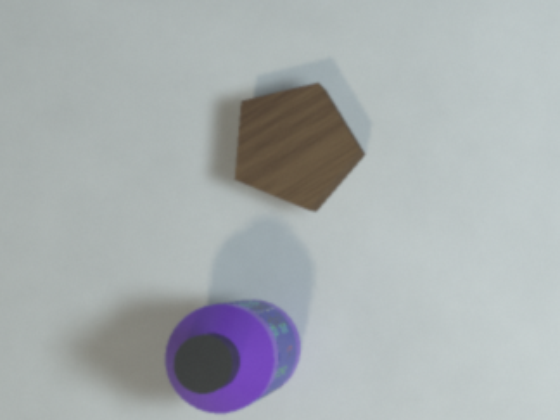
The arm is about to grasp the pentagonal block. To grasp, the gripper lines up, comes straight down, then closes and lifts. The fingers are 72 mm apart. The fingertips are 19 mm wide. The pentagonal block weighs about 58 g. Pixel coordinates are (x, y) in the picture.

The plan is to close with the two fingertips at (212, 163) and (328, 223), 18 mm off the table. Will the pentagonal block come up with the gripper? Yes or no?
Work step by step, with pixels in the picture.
Way in: clear.
The fingers overlap it by 13 mm from their tips.
Width at the pads: 47 mm
Once gripped, the pads press on it about 20° from head-on.
Weight: about 58 g
Center of mass: (297, 147), 27 mm horizontally from the middle of where it's gripped
The pads can hold that.
Answer: Yes
